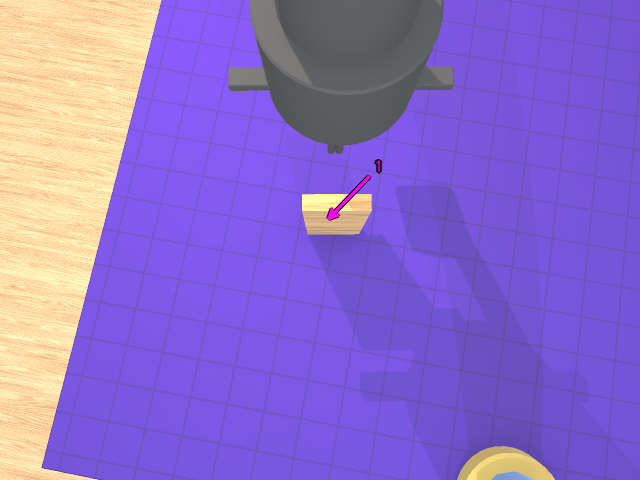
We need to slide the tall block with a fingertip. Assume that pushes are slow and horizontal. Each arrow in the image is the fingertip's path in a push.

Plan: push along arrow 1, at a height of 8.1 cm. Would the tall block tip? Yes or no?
Yes

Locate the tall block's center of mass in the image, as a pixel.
(334, 217)
